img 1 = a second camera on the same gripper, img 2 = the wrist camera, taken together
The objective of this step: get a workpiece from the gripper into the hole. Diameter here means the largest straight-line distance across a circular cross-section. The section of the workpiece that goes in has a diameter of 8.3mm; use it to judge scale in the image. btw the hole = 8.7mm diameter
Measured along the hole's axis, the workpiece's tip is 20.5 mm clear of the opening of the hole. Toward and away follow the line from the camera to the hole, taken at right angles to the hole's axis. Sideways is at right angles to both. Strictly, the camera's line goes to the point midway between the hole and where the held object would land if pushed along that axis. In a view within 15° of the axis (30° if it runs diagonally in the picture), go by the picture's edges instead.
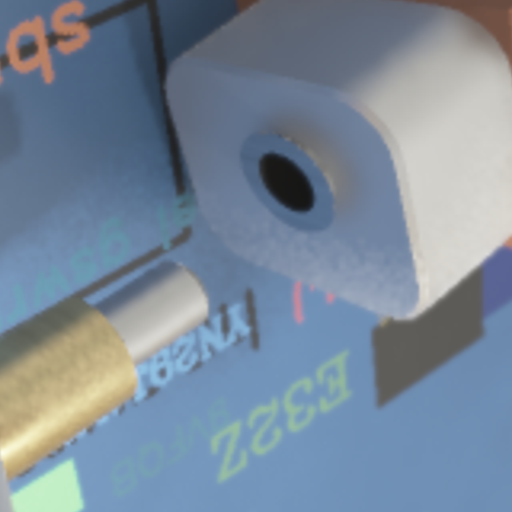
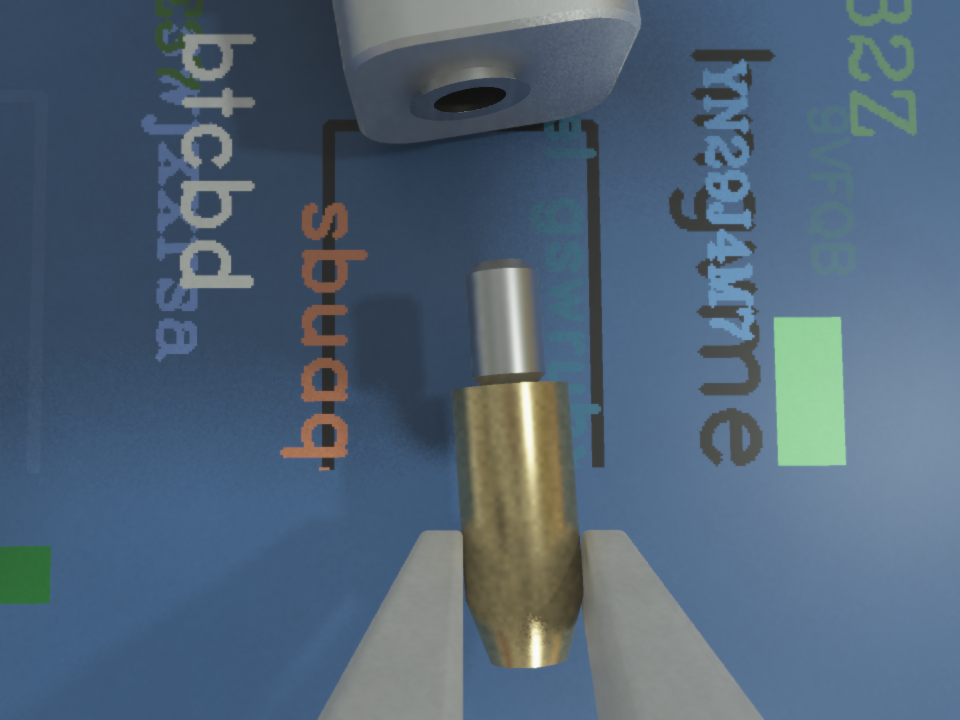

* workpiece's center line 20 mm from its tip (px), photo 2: [513, 440]
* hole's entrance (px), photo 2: [469, 99]
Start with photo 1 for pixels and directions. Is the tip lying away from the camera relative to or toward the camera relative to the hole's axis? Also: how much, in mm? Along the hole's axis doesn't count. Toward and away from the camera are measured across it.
3.0 mm toward
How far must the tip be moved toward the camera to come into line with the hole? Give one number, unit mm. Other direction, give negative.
-3.0
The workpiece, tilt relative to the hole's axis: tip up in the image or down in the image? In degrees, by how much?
4° down
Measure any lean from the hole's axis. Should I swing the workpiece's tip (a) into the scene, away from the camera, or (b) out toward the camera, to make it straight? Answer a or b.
b
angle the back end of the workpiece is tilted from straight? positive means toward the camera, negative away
+4°
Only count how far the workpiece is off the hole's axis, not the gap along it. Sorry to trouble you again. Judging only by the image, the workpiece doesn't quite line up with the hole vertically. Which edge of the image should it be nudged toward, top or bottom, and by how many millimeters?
Top, 2.6 mm
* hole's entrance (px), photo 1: [286, 182]
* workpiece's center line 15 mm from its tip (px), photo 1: [89, 352]
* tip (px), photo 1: [189, 287]
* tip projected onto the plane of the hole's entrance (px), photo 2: [470, 88]
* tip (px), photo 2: [501, 263]
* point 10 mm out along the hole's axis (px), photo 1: [228, 227]
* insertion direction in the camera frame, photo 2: [-0.17, -0.98, 0.07]
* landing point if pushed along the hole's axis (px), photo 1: [312, 190]
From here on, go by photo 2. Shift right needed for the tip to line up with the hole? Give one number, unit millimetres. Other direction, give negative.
-0.3
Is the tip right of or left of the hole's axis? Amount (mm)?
0.3 mm right
